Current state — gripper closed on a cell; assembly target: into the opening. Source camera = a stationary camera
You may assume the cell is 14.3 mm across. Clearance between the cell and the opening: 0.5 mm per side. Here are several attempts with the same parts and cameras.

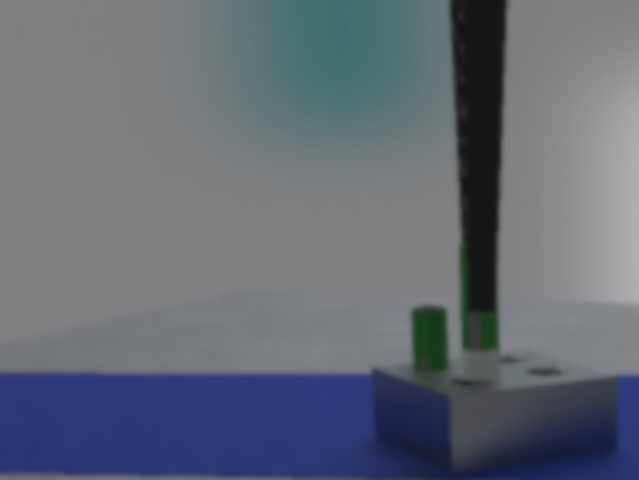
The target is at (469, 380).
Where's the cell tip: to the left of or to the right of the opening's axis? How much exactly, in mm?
Right, 4.6 mm
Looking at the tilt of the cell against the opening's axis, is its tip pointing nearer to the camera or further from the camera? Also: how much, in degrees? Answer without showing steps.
0°
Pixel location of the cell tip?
(481, 378)
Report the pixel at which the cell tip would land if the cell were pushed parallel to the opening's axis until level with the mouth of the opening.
(481, 379)
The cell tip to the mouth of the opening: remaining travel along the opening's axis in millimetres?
0.5 mm

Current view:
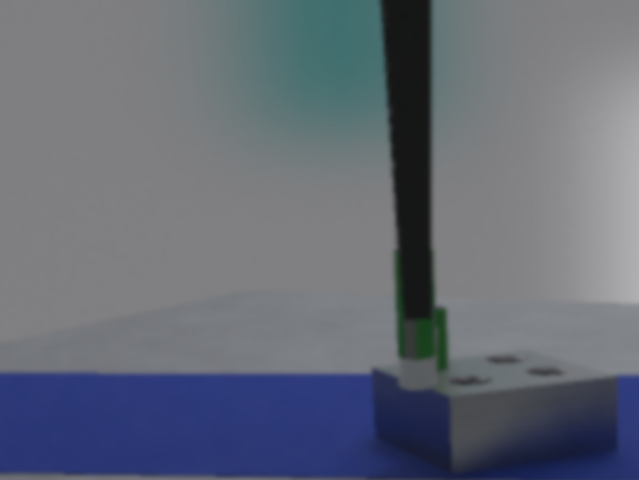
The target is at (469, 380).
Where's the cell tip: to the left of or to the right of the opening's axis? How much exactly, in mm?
Left, 19.0 mm
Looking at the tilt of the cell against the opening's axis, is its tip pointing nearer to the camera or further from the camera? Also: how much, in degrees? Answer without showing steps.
Further, 9°
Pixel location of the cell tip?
(418, 384)
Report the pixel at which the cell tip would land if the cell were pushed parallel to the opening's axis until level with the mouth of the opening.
(418, 387)
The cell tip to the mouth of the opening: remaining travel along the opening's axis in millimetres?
1.2 mm

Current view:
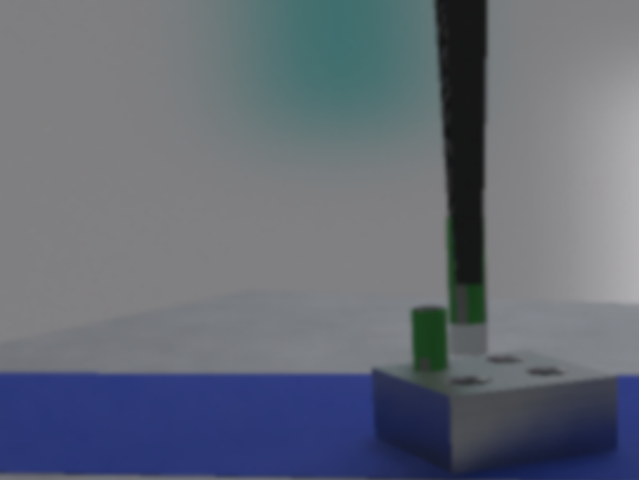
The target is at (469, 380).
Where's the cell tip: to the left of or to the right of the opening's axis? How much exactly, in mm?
Right, 0.2 mm
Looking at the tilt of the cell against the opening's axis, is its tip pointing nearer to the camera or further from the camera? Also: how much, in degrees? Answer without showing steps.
0°
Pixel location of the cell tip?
(469, 353)
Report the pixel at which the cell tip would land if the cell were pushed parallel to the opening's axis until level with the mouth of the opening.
(469, 380)
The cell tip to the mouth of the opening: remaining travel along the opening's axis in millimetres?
10.3 mm

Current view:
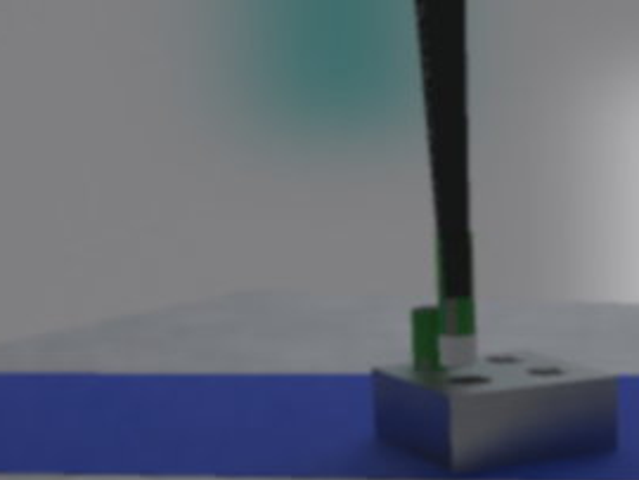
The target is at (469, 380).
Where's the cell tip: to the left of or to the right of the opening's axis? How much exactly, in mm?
Left, 3.7 mm
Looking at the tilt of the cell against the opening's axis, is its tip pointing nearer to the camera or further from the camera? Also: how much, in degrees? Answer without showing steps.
0°
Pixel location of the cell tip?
(458, 364)
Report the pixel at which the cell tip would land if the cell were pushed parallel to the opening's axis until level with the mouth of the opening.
(459, 375)
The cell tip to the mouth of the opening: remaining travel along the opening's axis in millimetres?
4.1 mm

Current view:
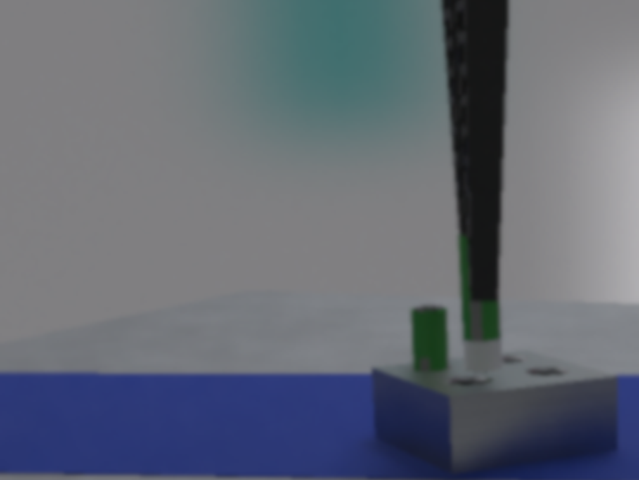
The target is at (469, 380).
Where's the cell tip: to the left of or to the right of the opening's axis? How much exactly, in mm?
Right, 5.5 mm
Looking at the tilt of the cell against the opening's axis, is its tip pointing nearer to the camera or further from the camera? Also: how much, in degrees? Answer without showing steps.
Further, 3°
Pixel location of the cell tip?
(483, 368)
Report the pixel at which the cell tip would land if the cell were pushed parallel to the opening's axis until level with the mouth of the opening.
(483, 379)
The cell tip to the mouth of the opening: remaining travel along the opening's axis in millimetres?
4.4 mm

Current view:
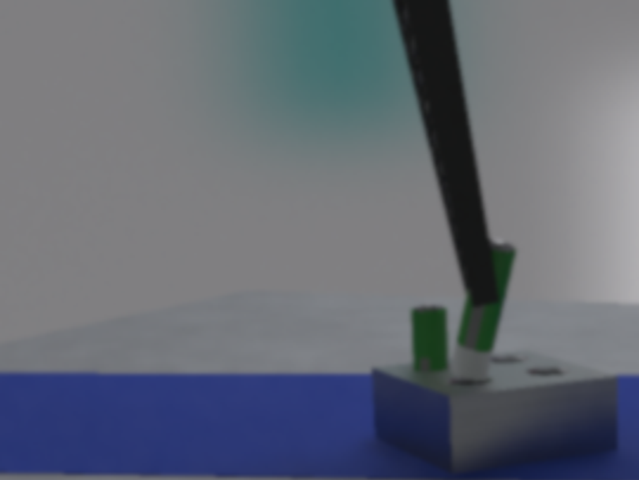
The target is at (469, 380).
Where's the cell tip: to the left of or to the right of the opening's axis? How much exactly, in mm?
Left, 0.2 mm
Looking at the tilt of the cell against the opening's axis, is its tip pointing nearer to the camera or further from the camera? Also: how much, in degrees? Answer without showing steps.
Further, 11°
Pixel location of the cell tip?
(468, 373)
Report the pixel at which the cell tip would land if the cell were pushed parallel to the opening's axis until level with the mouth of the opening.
(468, 380)
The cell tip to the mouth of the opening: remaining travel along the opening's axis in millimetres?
2.7 mm
